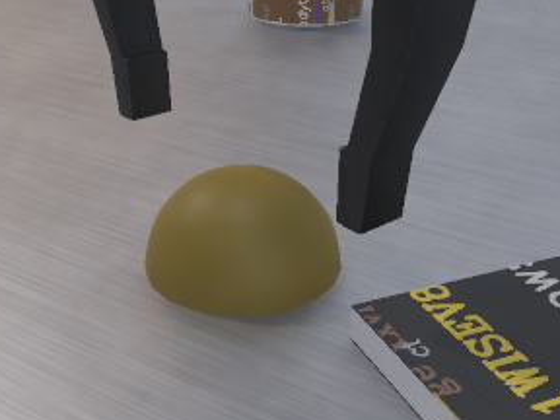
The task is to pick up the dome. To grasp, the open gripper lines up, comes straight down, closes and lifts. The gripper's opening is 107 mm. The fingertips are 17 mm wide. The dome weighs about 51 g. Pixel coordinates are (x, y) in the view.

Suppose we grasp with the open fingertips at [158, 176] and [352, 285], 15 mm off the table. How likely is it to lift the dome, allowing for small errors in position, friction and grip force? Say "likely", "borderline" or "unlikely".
borderline
